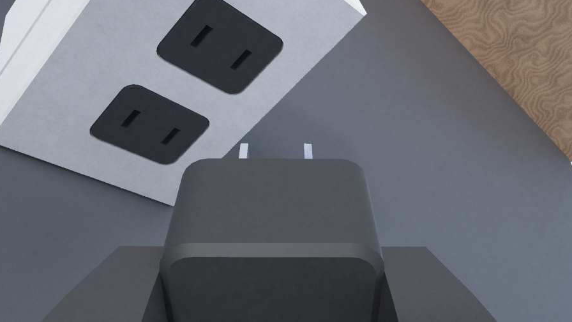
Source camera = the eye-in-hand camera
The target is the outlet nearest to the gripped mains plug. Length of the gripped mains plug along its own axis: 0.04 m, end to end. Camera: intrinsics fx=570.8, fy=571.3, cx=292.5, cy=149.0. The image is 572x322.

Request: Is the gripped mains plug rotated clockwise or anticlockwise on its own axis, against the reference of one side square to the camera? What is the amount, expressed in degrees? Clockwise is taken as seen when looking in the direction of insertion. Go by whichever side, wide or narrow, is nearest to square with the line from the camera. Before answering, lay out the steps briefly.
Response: Across its tip, its midline runs from [241, 155] to [311, 155]
Square to the camera, that would run from [241, 154] to [310, 156]
So it's rolled about 1° anticlockwise
Answer: Anticlockwise, 1 deg
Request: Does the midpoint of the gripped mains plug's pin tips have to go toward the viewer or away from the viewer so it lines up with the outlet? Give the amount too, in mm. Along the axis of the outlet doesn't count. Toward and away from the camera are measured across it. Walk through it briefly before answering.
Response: Tip at [276, 155], outlet at [221, 48]
Gap along the axis ≈ 40.0 mm
Pushed straight in, it lands at [242, 43]
Its miss has a component of 0.4 px toward the viewer
Scale that way ≈ 3.29 px/mm
Offset = 0.4 / 3.29 = 0.1 mm
Answer: Away, 0.1 mm
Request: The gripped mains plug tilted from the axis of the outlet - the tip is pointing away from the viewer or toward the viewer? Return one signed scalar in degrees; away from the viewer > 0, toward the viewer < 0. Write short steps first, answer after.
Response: If it were straight, the gripped mains plug would be seen about 48° from end-on
It's seen about 33° from end-on
Its rear end leans 48 - 33 = 15° toward the viewer, so its tip points away from the viewer
Answer: 15
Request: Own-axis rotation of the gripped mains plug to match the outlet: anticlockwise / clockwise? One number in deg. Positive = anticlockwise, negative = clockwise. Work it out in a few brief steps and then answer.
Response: Across its tip, its midline runs from [241, 155] to [311, 155]
Matched to the outlet, that would run from [249, 135] to [302, 174]
So it's rolled about 41° anticlockwise
Answer: -41
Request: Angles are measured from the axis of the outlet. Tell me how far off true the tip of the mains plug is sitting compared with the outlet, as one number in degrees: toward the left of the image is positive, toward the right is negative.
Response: -10°
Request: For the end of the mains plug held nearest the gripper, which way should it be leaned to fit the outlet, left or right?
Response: right
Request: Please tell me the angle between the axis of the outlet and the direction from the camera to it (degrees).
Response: 36 deg
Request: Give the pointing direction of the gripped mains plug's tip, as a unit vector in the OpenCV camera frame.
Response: [-0.01, -0.54, 0.84]
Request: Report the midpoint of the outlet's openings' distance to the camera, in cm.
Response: 14.7 cm
